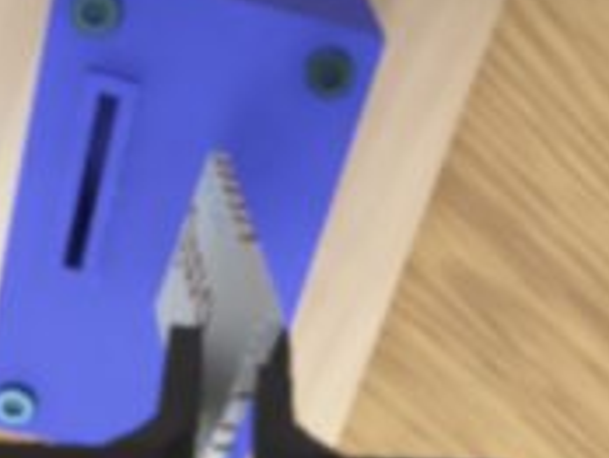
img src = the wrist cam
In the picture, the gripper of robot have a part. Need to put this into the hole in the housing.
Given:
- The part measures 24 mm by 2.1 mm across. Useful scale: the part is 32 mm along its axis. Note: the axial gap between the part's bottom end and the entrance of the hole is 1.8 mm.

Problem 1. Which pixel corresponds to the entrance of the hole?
x=89, y=185

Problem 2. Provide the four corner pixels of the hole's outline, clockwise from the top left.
x=99, y=91, x=120, y=96, x=81, y=271, x=61, y=266

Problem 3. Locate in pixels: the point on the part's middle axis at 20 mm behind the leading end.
x=216, y=334

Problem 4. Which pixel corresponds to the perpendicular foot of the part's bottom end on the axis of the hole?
x=87, y=190

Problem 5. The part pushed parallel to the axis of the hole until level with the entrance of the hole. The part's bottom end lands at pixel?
x=190, y=226

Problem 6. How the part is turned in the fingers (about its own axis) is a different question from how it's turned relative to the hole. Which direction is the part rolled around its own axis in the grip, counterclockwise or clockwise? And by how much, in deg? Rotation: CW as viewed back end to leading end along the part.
16° clockwise

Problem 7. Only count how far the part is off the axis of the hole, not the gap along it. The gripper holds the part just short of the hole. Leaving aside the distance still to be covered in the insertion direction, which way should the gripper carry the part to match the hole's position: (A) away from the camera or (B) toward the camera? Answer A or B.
B

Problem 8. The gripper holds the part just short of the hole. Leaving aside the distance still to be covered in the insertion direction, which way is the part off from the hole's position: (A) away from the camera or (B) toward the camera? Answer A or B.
A

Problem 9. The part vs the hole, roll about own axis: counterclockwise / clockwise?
clockwise

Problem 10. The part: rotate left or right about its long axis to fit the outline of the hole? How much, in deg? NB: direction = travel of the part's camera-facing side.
3° left

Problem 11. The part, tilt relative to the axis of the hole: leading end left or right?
left

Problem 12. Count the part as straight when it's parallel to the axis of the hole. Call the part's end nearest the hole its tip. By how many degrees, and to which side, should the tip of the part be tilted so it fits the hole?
14° to the right

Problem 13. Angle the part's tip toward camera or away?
away

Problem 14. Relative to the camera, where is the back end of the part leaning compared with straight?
Away from the camera
